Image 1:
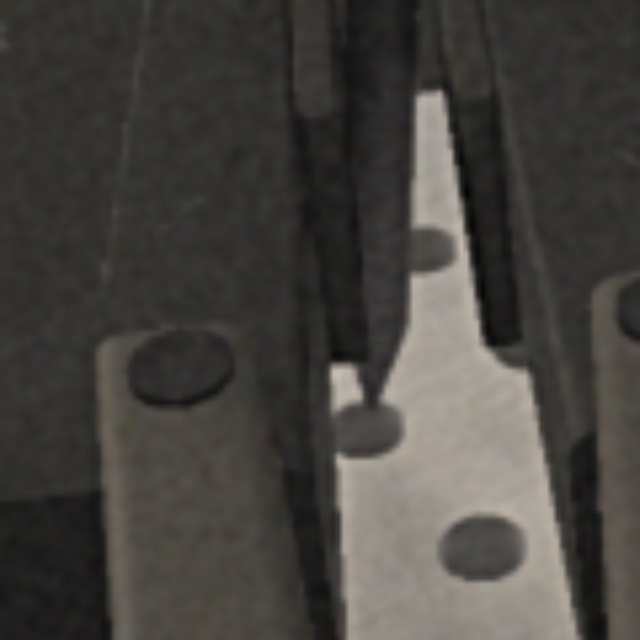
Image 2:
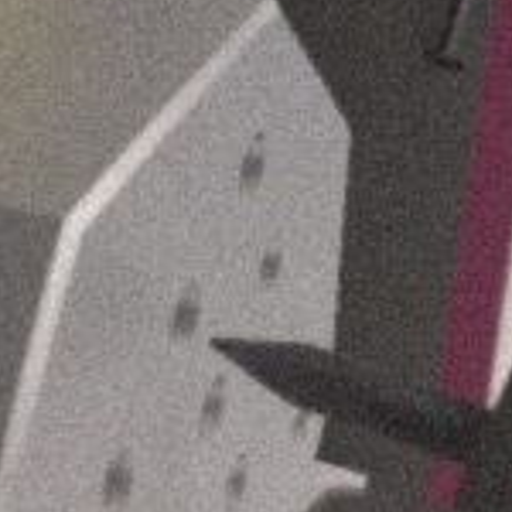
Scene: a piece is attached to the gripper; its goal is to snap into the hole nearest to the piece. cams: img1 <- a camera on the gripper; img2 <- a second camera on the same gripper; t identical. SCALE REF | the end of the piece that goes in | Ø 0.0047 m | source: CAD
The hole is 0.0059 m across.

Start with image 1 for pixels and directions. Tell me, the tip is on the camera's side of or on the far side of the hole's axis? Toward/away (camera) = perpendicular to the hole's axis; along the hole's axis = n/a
camera's side

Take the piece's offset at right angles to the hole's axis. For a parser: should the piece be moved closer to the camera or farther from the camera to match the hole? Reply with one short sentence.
It should be moved farther from the camera.

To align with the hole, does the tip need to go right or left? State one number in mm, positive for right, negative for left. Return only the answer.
-0.6

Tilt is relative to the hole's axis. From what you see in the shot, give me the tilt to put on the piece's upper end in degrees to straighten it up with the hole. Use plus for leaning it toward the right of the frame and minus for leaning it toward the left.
-7.5°

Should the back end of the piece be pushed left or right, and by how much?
Left, 7.5°
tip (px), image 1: (371, 408)
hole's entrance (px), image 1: (365, 429)
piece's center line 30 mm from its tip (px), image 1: (382, 21)
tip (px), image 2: (211, 341)
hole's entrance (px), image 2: (185, 318)
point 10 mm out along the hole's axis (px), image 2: (311, 350)
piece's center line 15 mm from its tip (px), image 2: (400, 410)
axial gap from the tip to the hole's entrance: 2.6 mm
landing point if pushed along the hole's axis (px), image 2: (179, 333)
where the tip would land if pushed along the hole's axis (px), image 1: (375, 438)
